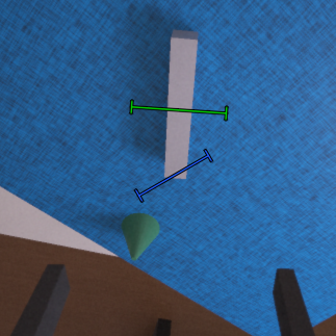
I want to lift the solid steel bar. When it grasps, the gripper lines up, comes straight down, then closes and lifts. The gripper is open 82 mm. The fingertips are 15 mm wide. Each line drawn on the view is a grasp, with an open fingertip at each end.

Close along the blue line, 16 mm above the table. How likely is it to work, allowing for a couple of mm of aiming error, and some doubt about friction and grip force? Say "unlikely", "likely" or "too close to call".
unlikely
